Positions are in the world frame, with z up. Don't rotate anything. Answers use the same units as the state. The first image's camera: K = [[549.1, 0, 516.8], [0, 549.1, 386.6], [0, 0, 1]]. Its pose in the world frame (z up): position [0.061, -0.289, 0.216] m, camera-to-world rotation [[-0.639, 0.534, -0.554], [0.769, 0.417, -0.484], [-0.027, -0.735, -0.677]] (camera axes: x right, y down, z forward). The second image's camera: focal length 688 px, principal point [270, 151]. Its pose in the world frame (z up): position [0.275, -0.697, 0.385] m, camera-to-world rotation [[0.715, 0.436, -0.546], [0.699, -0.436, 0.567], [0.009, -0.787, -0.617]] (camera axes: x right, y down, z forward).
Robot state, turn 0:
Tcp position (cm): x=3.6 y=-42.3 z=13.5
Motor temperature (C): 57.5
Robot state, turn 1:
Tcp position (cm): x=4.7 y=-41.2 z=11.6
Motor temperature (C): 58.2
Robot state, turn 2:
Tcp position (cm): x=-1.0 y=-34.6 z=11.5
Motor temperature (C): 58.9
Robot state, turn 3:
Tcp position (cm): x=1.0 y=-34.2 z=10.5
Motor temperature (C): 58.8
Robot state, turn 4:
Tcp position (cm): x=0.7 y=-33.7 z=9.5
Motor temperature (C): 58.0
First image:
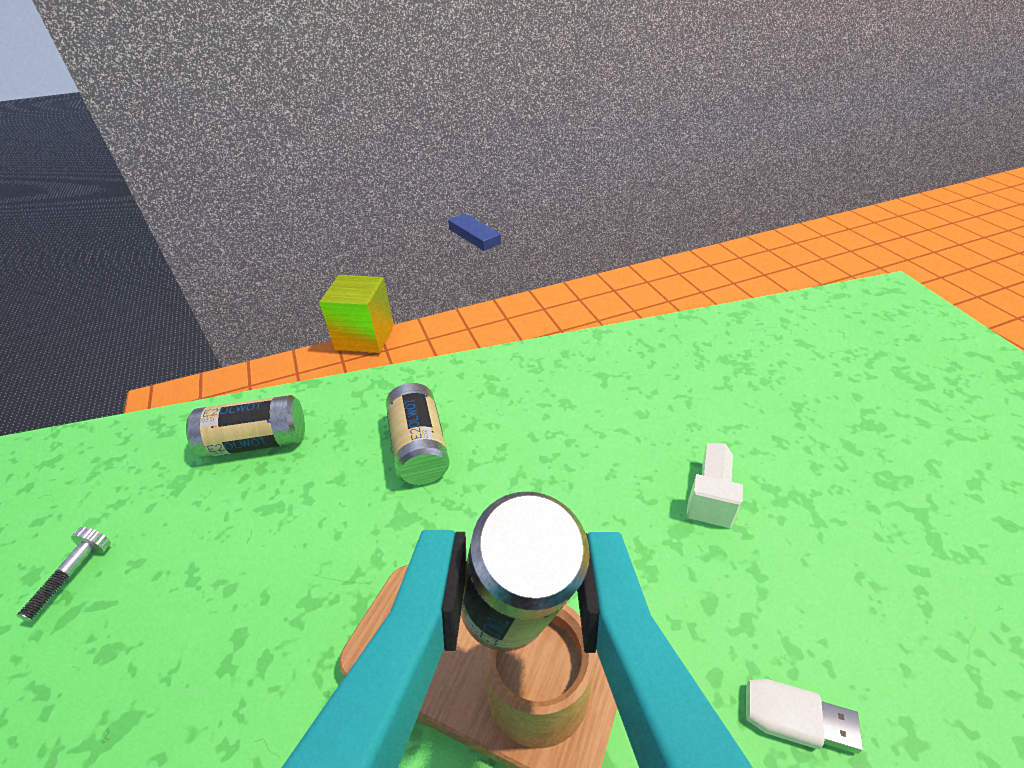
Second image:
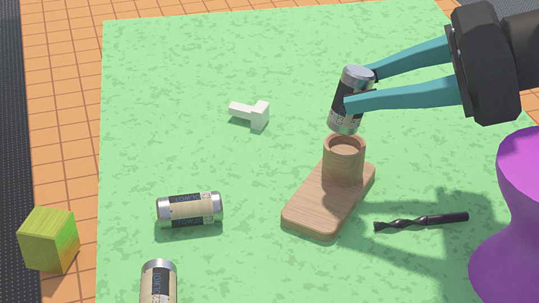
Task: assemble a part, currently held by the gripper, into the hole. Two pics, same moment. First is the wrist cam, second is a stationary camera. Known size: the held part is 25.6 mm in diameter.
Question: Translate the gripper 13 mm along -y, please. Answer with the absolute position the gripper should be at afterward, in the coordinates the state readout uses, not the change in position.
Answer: x=0.7 y=-35.0 z=9.5

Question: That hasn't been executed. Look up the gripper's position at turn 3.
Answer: x=1.0 y=-34.2 z=10.5

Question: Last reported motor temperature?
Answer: 58.0 C

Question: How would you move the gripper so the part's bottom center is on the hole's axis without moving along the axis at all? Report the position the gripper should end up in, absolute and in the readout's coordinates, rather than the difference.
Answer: x=0.4 y=-32.7 z=9.5
